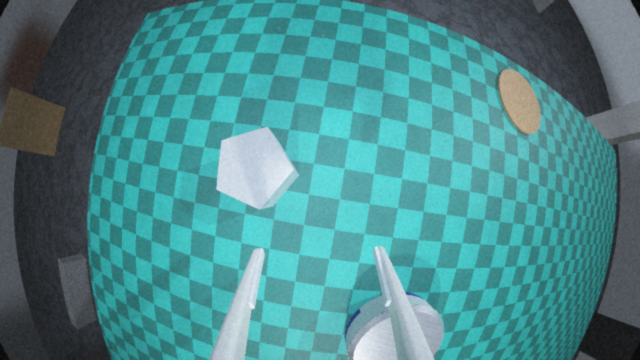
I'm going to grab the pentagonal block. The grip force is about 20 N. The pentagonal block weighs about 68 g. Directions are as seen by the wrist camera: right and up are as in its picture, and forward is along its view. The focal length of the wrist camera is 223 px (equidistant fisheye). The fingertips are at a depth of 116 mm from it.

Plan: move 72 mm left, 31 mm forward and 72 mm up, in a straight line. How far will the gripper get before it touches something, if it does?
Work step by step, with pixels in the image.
Path of the gripper's tip: (318, 251) to (219, 133)
Height above the table: 59 mm to 32 mm
After 69 mm, a finger hits the pentagonal block at (292, 169).
Answer: About 69 mm
